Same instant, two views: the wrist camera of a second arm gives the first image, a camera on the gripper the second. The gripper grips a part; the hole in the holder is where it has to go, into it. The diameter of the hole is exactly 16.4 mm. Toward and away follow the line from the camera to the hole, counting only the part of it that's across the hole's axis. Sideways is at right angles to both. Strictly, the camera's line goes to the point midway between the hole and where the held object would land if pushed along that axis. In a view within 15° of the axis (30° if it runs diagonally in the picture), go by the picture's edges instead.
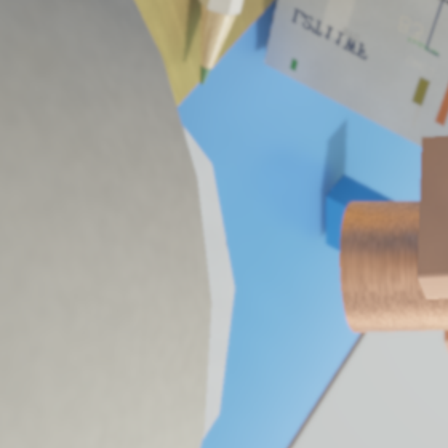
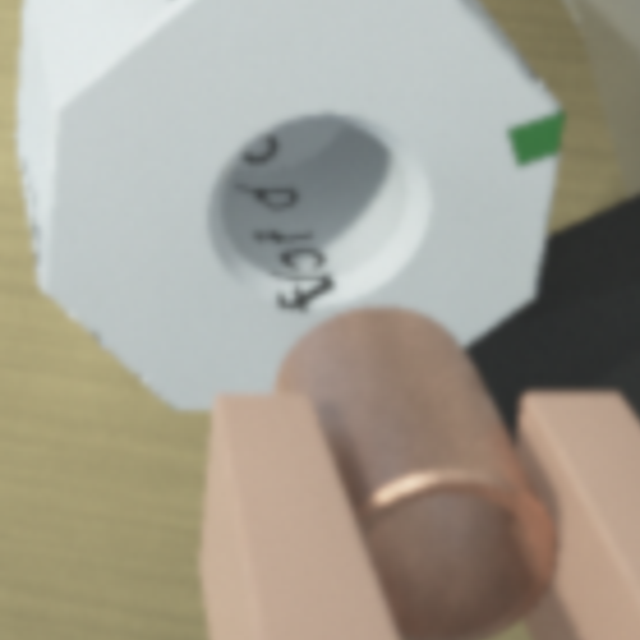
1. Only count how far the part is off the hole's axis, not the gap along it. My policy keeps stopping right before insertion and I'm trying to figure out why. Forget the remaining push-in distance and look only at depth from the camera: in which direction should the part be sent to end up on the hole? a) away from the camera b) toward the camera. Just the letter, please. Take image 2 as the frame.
b
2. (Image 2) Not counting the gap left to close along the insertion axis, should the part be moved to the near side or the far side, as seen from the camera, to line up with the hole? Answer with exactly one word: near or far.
near
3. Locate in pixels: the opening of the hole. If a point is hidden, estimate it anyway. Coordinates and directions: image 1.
[152, 281]
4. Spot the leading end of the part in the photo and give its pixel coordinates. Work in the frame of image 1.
[354, 267]
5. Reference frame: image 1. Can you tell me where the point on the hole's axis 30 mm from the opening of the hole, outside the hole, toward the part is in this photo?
[423, 274]
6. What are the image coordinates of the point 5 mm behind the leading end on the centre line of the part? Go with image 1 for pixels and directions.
[399, 266]
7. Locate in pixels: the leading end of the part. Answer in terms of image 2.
[372, 388]
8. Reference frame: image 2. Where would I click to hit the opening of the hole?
[318, 212]
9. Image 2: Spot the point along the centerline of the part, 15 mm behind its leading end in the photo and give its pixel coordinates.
[432, 532]
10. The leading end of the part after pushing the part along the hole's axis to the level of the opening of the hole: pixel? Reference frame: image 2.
[303, 227]
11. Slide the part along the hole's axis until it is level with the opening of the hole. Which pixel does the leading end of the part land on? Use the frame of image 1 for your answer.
[158, 272]
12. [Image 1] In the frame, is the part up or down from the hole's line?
It's up from the line in the frame.
